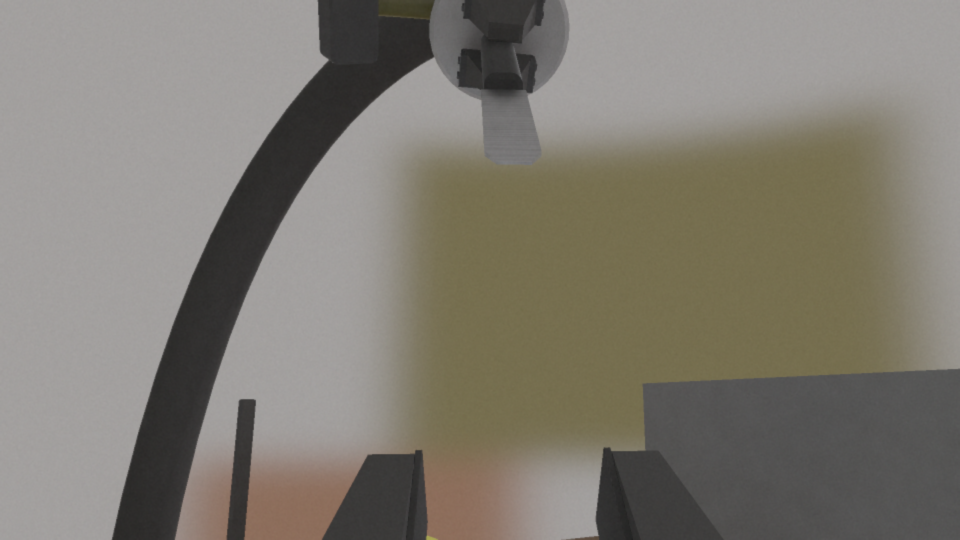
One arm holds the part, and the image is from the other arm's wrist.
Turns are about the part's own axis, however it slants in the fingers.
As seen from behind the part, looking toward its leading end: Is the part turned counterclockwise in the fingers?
no

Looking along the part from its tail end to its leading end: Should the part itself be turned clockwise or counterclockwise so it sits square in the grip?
counterclockwise

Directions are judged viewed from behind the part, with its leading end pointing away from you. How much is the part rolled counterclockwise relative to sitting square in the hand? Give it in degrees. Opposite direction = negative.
-4
